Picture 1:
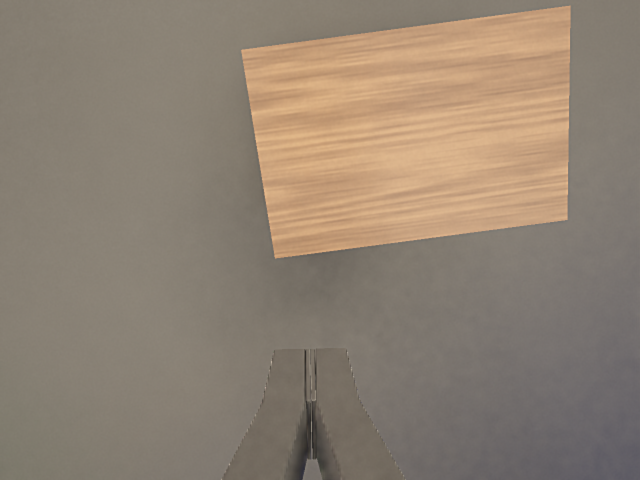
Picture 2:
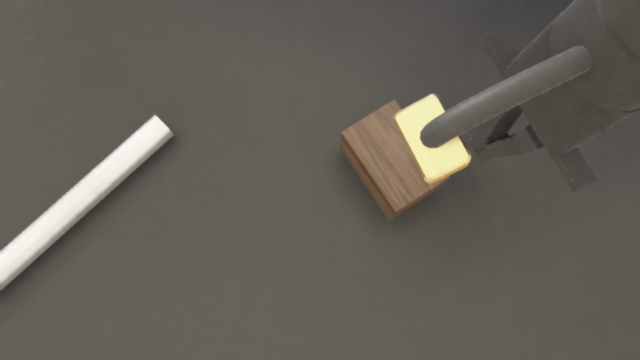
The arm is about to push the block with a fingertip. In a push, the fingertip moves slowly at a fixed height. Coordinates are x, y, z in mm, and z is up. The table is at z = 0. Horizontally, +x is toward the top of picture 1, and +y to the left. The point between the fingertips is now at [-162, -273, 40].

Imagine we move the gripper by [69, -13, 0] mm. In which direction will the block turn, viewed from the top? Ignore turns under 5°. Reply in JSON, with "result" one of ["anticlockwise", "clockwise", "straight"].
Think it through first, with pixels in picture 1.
The push goes from [310, 377] to [361, 138].
In picture 1, it goes mostly up.
The center of mass is at [396, 135]. Projected to the push's height, it's at [409, 138].
The push's line passes left of the center of mass.
Pushing up, left of the center of mass, turns it clockwise.
Answer: {"result": "clockwise"}

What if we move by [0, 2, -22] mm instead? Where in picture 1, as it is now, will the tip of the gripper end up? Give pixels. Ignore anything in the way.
[304, 341]

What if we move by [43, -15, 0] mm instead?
[364, 236]

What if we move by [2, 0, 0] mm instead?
[310, 373]

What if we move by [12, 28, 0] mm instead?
[210, 343]

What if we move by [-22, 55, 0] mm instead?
[128, 443]

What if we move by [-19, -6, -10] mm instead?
[327, 412]
